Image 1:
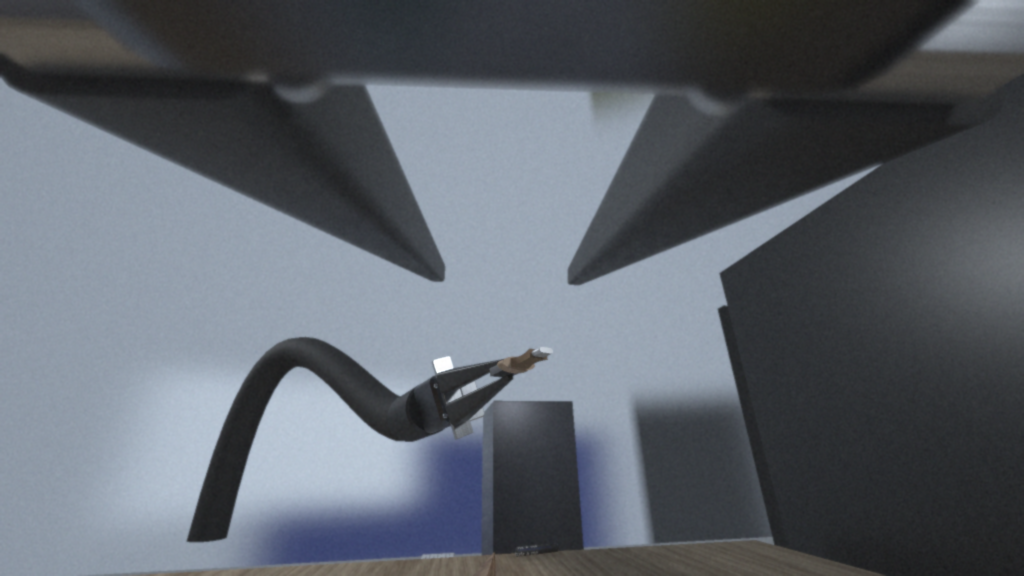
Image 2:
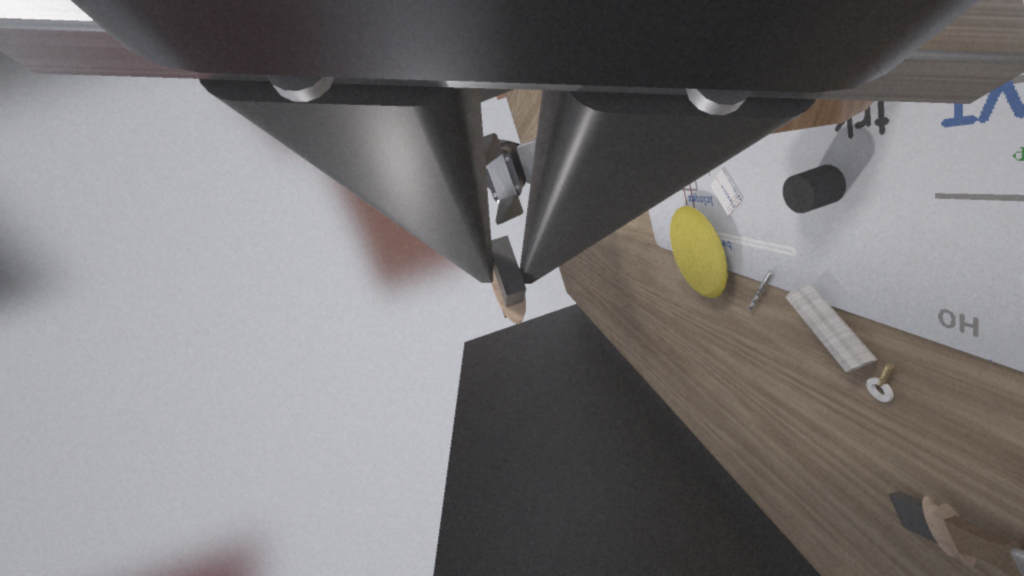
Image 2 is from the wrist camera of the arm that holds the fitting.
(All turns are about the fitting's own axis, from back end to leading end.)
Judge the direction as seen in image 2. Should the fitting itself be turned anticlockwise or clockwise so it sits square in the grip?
clockwise
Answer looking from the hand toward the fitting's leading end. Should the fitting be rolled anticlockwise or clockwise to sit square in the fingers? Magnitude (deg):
clockwise, 20°
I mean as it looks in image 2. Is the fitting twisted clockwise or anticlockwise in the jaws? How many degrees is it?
anticlockwise, 20°
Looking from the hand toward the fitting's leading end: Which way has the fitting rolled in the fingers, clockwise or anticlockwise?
anticlockwise
